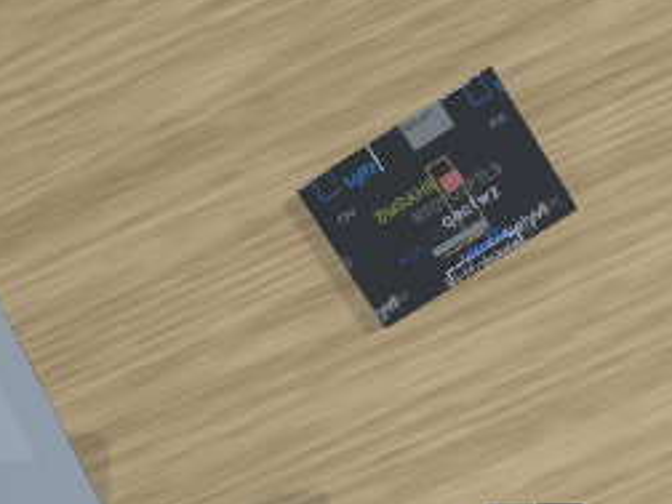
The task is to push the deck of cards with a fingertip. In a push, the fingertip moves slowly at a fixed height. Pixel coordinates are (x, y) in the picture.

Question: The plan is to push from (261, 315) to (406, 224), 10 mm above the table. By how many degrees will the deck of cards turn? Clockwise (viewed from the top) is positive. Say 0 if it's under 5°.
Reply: 0
